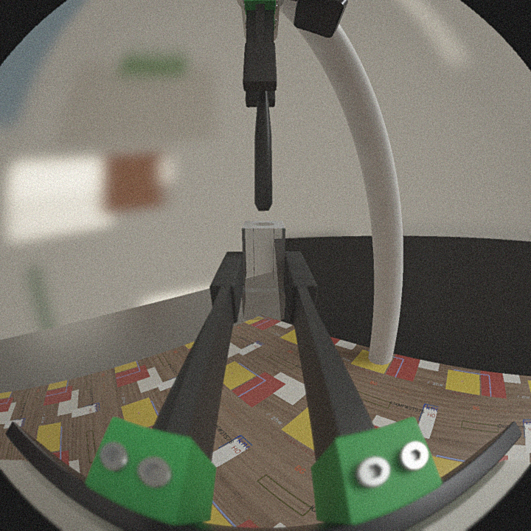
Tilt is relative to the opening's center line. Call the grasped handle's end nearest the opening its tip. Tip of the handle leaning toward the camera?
Yes
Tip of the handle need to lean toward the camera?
No
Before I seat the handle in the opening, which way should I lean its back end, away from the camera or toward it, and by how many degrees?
Toward the camera, by 13.4 degrees.
